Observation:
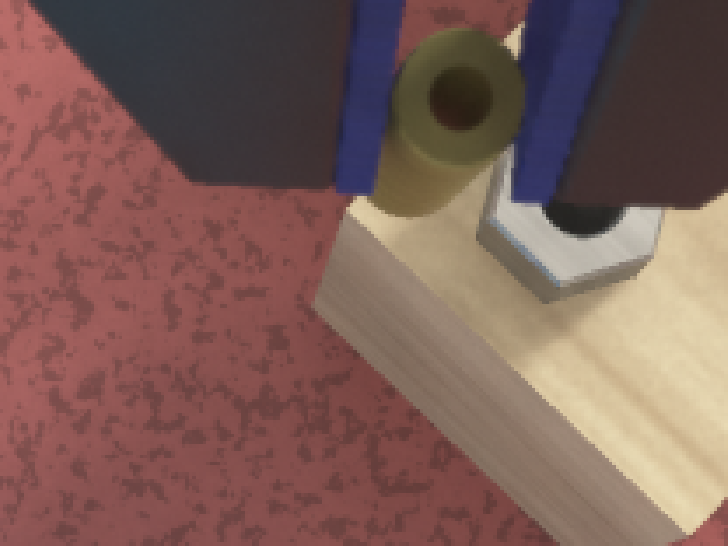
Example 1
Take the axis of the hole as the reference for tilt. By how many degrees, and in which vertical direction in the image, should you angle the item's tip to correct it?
5° down
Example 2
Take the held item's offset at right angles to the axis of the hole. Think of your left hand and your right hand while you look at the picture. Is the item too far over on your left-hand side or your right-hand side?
It's too far over on the left-hand side.
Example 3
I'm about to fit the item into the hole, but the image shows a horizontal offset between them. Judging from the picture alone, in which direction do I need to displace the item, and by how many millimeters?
Right, 19 mm.
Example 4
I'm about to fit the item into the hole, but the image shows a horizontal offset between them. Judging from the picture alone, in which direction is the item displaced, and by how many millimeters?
Left, 19 mm.
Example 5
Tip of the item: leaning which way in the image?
Left
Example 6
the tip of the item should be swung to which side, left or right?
right
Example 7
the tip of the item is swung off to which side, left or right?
left
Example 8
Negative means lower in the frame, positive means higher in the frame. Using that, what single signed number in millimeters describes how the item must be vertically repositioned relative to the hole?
+10 mm
